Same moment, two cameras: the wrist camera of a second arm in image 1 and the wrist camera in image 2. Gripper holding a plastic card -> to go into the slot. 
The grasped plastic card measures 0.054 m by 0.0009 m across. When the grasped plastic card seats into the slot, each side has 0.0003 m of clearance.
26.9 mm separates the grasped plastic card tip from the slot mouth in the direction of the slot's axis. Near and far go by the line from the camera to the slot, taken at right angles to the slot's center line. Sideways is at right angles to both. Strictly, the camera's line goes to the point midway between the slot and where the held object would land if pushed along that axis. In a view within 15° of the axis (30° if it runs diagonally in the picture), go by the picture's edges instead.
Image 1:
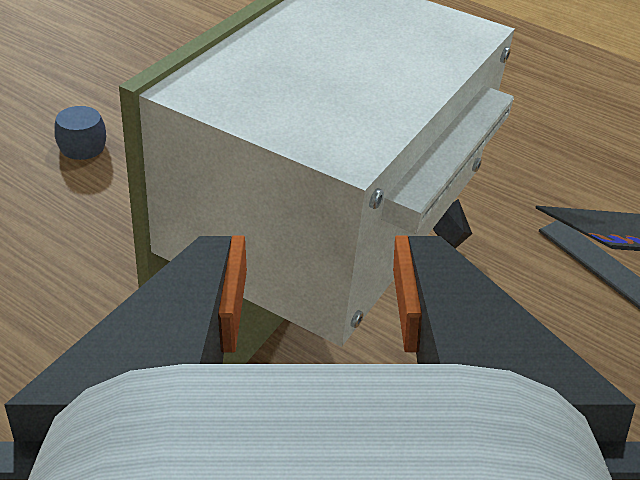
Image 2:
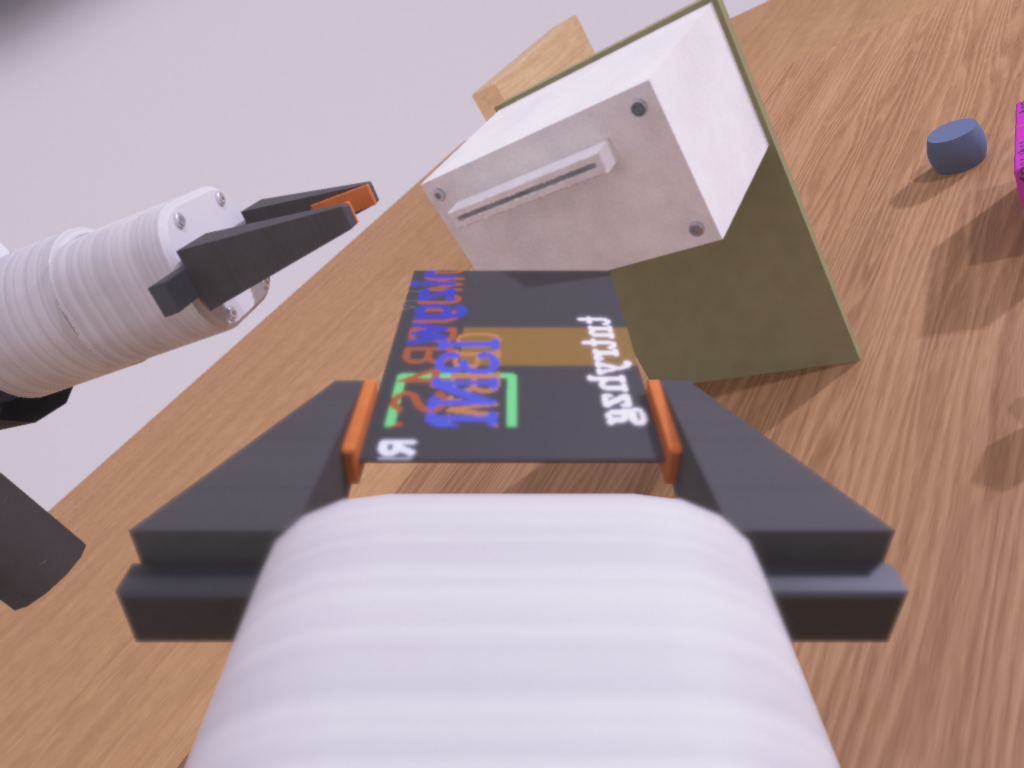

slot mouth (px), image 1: x=469, y=159
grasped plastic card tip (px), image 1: x=568, y=224
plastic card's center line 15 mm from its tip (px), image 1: x=627, y=228
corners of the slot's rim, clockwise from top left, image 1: x=508, y=109, x=506, y=114, x=424, y=218, x=425, y=213
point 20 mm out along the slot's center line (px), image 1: x=547, y=189
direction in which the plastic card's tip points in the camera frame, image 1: [-1.00, -0.08, -0.06]
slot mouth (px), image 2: x=520, y=194
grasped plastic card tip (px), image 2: x=511, y=271
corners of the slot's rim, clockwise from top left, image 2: x=458, y=216, x=591, y=163, x=594, y=168, x=460, y=220
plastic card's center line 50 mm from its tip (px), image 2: x=511, y=360
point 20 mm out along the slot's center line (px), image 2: x=490, y=230
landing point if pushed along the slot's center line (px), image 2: x=551, y=221
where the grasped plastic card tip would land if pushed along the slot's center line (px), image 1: x=468, y=184
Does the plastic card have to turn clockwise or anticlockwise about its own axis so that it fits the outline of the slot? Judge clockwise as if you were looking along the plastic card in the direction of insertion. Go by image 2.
anticlockwise
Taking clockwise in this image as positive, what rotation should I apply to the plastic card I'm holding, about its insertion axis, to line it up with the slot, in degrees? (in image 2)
-30.9°
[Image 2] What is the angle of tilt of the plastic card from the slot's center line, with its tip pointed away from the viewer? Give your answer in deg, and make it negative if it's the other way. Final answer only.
27.6
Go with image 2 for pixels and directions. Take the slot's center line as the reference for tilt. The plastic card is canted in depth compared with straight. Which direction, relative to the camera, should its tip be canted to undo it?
Toward the camera
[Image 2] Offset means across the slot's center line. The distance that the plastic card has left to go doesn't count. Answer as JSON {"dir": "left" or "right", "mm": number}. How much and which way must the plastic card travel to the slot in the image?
{"dir": "left", "mm": 12.0}
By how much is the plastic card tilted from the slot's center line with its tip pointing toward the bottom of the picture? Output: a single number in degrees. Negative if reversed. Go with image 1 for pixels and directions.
16.4
